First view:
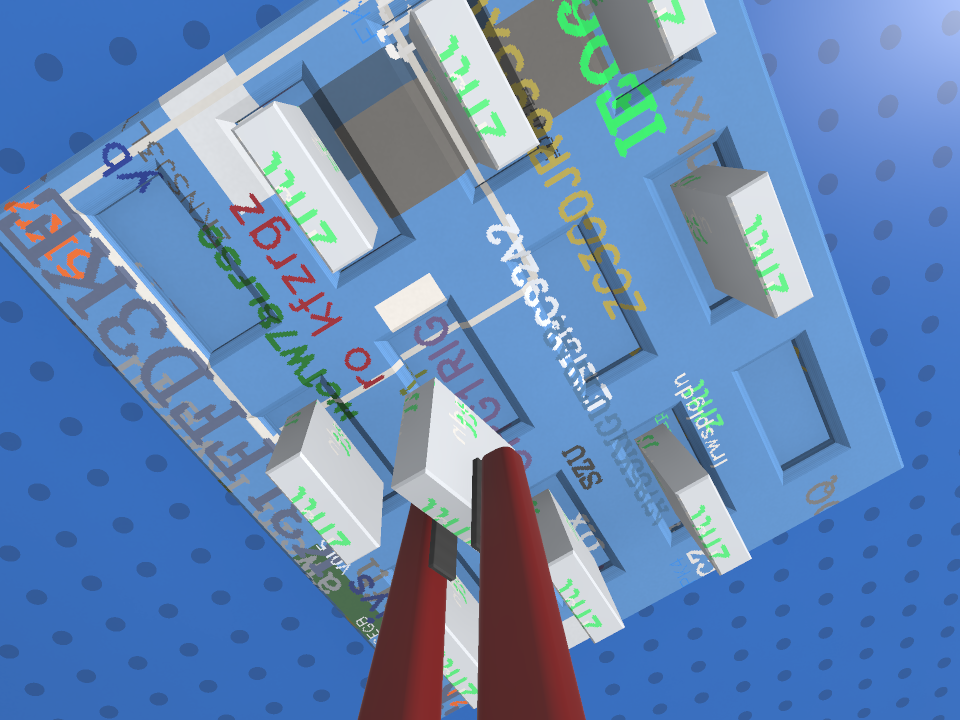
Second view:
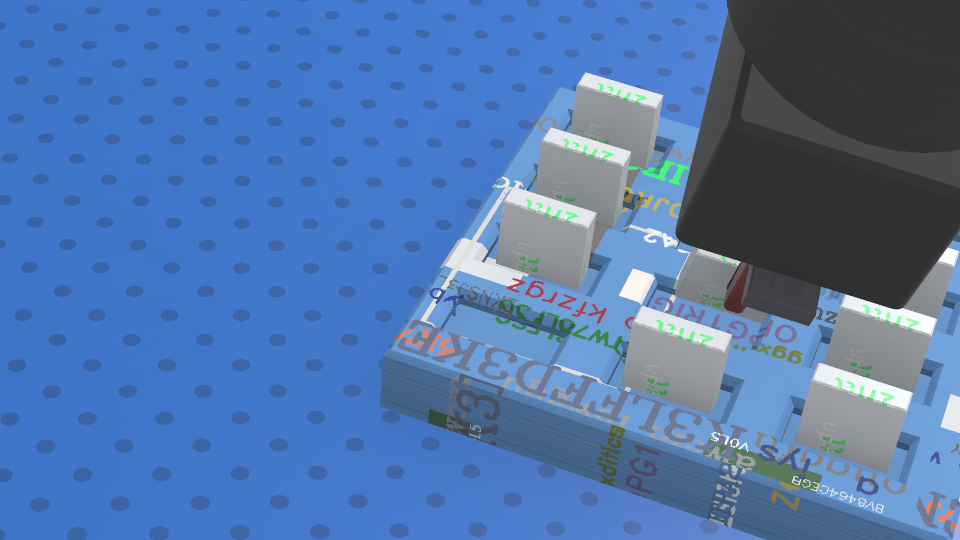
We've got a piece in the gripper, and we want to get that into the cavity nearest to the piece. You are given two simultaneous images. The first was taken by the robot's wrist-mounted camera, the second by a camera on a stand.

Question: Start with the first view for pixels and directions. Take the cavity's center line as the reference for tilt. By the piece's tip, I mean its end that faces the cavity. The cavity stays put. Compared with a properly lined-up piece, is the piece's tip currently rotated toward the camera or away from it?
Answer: The tip is rotated 16° toward the camera.
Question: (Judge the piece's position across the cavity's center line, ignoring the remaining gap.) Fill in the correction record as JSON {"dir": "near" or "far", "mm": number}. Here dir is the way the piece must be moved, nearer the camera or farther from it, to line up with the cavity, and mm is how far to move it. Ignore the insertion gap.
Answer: {"dir": "near", "mm": 4.3}
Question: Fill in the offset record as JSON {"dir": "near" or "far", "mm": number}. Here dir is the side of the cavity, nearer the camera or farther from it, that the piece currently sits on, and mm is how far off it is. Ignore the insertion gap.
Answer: {"dir": "far", "mm": 4.3}
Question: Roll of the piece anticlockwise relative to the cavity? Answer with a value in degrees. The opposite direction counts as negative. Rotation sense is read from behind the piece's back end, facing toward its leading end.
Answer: 9
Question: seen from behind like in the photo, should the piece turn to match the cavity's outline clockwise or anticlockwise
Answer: clockwise
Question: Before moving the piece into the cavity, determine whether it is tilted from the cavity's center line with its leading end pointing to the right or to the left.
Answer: Right
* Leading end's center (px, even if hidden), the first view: (462, 422)
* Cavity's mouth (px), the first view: (457, 386)
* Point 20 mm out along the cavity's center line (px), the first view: (467, 431)
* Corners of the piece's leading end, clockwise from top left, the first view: (408, 394), (434, 377), (511, 447), (486, 461)
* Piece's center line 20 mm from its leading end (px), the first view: (458, 503)
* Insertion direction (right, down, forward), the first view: [-0.12, -0.35, 0.93]
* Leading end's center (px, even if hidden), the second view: (720, 299)
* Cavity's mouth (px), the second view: (704, 310)
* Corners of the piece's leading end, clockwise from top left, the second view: (680, 275), (764, 302), (760, 322), (676, 296)
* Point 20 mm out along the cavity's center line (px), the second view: (716, 255)
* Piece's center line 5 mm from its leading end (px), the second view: (725, 290)
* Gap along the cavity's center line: 7.6 mm
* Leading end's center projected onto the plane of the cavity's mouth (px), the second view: (715, 319)
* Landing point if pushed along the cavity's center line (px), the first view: (458, 405)
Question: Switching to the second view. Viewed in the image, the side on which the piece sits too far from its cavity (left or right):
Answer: Right
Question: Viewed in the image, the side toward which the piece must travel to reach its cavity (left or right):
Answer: Left
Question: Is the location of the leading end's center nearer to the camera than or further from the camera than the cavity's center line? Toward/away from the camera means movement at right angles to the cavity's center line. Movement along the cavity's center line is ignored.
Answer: Nearer
